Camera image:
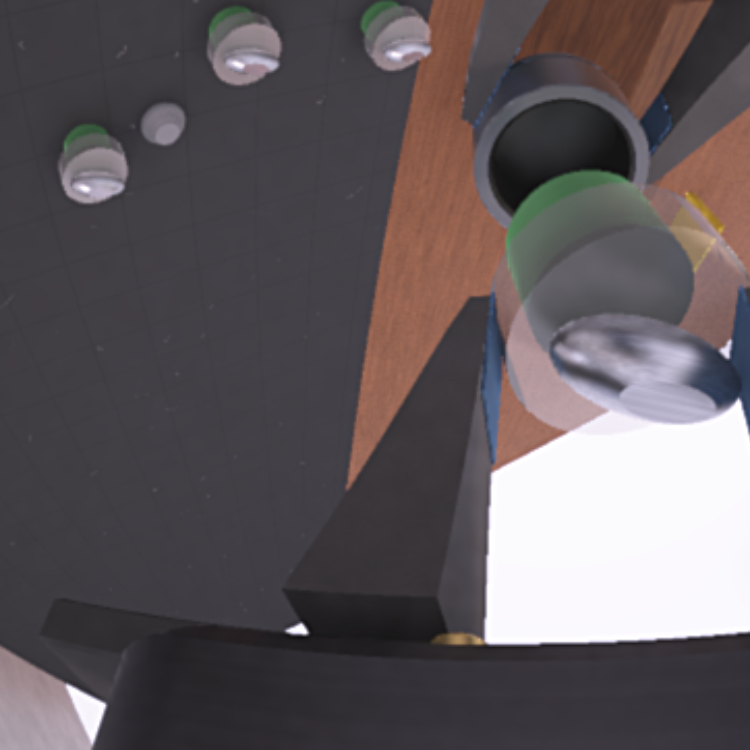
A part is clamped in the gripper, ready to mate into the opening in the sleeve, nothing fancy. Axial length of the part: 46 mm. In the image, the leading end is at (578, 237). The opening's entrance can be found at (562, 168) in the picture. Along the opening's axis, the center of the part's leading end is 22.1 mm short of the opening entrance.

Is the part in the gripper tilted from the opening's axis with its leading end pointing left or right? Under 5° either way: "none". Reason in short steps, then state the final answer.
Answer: Leading end at (578, 237)
30 mm back along its center line: (632, 334)
If it were straight, that would be at (606, 338)
The difference has a component of 26.1 px right
At about 6.53 px/mm, that's 26.1 / 6.53 = 4.0 mm
Its rear end leans asin(4.0 / 30) = 8° that way, so its leading end points left
So: left
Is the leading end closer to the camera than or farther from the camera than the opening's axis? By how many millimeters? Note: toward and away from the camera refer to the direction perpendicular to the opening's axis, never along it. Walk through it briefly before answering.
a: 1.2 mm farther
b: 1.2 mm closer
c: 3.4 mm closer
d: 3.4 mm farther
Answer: Leading end at (578, 237), opening at (562, 168)
Gap along the axis ≈ 22.1 mm
Pushed straight in, it lands at (564, 183)
Its miss has a component of 14.5 px farther from the camera
Scale that way ≈ 4.23 px/mm
Offset = 14.5 / 4.23 = 3.4 mm
So: d
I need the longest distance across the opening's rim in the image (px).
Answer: 140
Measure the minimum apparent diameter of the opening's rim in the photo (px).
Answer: 124
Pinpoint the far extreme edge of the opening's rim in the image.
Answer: (578, 226)
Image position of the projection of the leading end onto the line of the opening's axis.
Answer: (577, 221)
